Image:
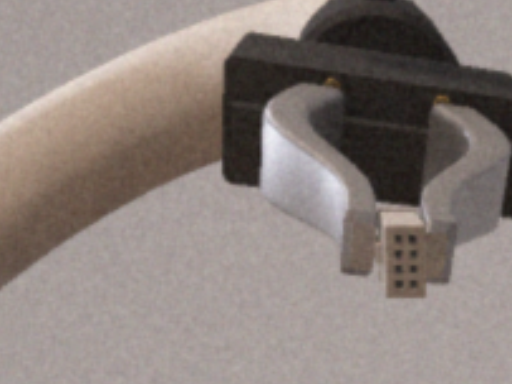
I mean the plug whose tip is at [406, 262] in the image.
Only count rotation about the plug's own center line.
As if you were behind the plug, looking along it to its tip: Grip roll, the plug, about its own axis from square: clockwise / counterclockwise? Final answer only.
clockwise
